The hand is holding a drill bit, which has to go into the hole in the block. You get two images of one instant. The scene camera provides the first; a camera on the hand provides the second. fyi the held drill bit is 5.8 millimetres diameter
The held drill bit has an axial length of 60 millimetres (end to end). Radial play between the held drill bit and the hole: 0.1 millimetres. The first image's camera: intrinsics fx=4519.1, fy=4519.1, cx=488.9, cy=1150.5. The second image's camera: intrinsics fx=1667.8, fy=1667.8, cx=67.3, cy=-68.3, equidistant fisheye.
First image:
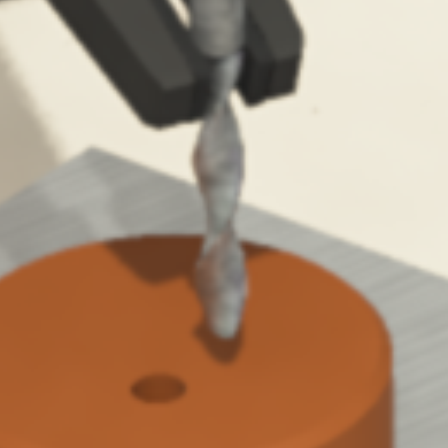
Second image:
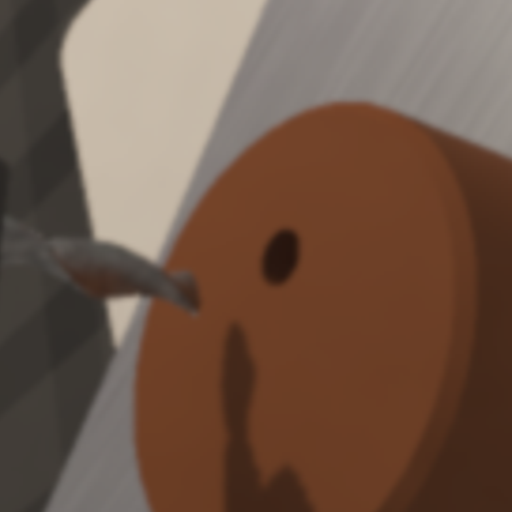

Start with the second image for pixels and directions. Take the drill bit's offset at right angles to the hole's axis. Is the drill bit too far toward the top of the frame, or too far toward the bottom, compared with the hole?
Too far toward the bottom

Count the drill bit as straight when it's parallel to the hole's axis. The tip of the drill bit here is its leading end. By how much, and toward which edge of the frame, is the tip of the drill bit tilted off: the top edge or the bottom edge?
2° toward the top edge

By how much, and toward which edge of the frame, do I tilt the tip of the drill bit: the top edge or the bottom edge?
2° toward the bottom edge

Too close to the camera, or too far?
Too far.

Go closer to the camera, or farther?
Closer.
